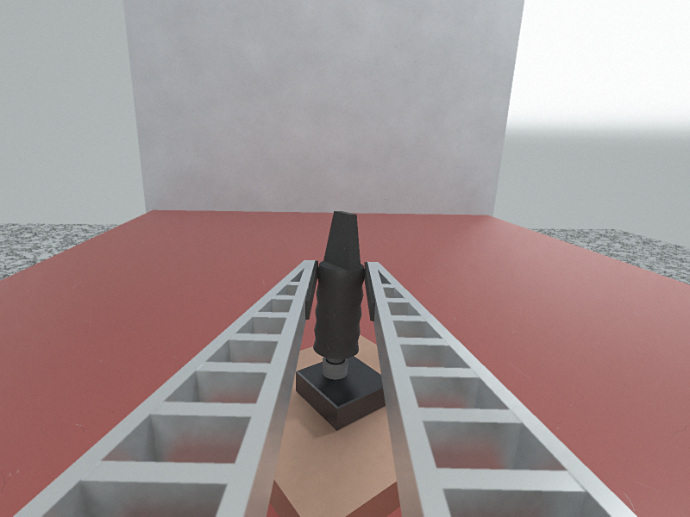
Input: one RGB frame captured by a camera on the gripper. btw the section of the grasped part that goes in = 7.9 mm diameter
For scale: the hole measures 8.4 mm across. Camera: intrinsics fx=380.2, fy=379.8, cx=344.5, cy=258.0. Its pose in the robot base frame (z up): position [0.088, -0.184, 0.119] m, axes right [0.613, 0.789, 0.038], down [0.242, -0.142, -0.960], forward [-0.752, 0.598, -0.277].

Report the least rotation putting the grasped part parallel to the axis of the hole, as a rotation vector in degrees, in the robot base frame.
[3, 1, 0]
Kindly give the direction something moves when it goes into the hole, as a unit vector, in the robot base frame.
[0.00, 0.00, -1.00]
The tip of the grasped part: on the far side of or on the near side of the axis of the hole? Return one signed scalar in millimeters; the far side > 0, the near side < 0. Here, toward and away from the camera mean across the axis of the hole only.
0
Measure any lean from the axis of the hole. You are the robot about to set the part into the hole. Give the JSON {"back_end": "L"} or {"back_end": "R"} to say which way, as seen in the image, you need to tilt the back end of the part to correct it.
{"back_end": "L"}
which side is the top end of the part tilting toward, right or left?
right
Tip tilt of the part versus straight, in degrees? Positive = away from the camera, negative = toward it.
-2.6°
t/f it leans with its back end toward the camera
false
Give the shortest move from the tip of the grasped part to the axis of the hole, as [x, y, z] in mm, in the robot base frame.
[0.0, 0.0, 0.0]
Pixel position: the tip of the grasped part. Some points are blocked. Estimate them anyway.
(335, 358)
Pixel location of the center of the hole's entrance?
(335, 359)
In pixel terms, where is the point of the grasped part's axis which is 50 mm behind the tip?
(342, 246)
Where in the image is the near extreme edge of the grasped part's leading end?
(335, 363)
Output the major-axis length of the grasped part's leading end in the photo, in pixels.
18 px
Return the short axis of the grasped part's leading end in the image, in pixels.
9 px
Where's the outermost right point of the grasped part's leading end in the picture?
(344, 359)
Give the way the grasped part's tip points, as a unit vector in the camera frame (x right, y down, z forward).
[-0.07, 0.97, 0.23]
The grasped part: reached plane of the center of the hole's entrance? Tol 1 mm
yes
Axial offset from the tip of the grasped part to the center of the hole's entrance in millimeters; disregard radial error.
0 mm
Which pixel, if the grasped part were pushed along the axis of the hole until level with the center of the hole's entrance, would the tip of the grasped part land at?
(335, 359)
